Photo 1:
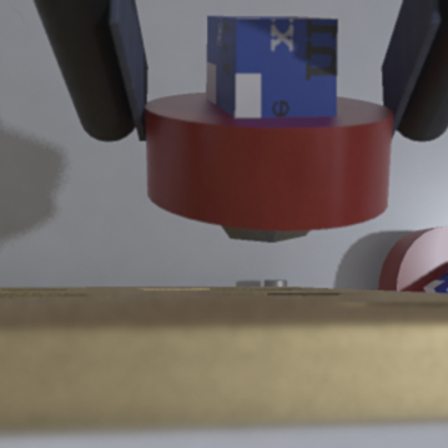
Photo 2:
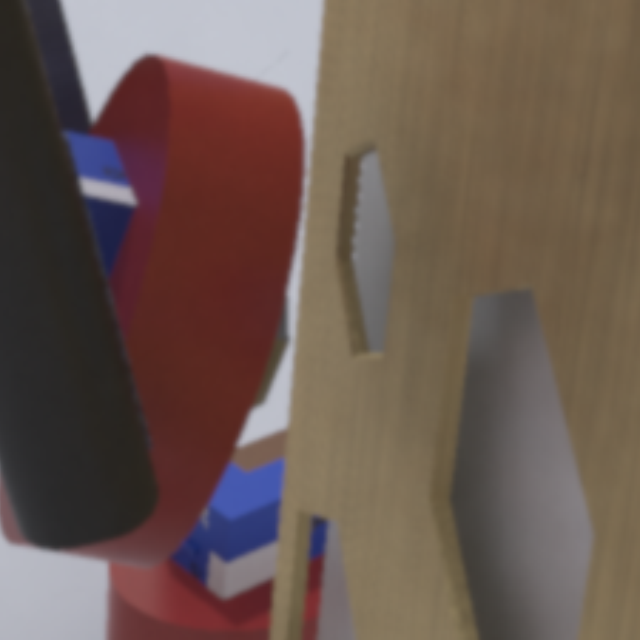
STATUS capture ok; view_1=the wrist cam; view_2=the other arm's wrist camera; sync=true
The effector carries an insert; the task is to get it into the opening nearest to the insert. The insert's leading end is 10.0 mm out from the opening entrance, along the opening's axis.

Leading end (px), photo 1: x=263, y=232
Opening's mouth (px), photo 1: x=284, y=293
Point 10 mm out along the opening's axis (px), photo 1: x=284, y=229
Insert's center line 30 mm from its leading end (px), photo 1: x=266, y=43
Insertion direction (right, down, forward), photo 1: [0.00, 1.00, 0.03]
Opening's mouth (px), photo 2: x=362, y=251
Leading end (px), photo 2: x=263, y=341
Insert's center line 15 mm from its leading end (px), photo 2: x=127, y=311
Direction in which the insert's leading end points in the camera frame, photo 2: [0.93, 0.25, 0.28]
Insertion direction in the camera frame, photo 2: [0.99, 0.00, 0.15]
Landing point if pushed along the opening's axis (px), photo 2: x=357, y=339
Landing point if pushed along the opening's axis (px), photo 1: x=263, y=292
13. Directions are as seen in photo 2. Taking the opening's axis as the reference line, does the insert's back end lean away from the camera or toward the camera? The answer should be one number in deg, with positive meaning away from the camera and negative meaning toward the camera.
-10
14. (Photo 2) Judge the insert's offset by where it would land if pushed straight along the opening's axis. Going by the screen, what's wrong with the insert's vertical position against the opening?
It's low
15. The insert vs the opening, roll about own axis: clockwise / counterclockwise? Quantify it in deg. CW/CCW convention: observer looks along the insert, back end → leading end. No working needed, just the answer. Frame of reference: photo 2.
Clockwise, 1°
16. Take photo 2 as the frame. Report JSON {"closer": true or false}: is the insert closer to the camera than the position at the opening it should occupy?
{"closer": false}
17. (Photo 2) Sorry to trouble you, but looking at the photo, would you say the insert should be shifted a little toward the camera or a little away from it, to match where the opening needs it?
toward
